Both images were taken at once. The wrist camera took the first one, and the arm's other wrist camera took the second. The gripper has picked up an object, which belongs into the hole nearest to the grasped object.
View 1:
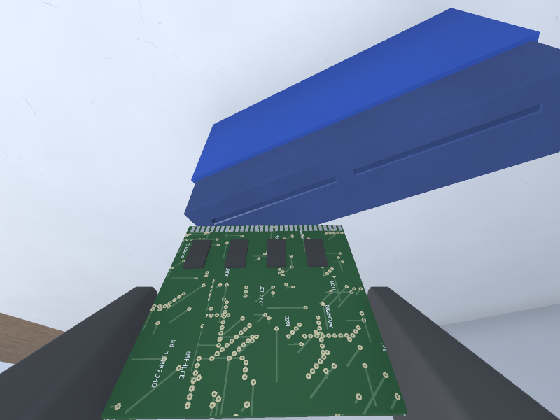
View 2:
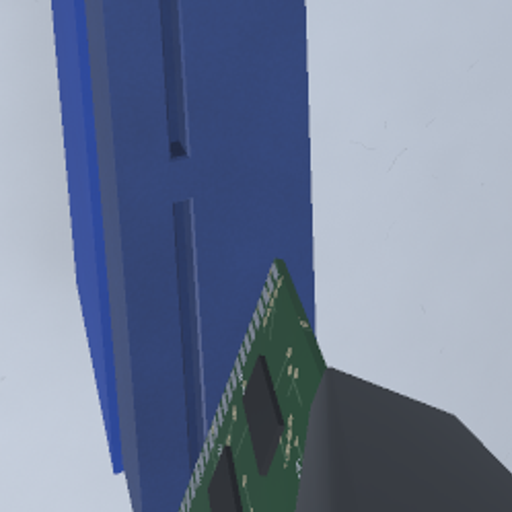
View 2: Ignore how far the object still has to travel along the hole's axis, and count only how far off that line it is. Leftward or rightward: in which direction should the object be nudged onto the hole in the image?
Rightward
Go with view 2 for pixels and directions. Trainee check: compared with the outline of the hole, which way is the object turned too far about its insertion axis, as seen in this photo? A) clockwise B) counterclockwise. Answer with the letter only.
A
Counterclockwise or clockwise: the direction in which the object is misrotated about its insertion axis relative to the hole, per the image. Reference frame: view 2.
clockwise
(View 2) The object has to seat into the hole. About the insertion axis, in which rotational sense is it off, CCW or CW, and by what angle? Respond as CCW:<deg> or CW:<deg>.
CW:25.1
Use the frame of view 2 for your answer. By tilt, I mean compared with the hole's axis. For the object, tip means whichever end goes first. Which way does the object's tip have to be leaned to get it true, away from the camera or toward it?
Toward
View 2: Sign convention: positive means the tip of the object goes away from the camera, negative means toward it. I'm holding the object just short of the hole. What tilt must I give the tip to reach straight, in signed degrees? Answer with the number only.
-7.1
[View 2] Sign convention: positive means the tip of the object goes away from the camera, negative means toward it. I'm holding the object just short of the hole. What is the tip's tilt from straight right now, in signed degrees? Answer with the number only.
7.1
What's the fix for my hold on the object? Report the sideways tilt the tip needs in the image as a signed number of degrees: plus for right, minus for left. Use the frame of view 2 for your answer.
-8.0°
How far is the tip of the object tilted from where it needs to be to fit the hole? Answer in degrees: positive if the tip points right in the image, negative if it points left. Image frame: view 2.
+8.0°
